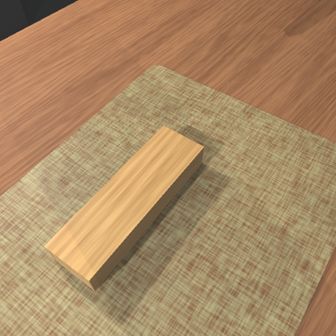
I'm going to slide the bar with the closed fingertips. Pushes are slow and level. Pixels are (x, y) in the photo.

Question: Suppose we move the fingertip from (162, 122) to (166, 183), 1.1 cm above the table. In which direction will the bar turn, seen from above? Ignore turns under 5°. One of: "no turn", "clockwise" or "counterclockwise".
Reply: clockwise
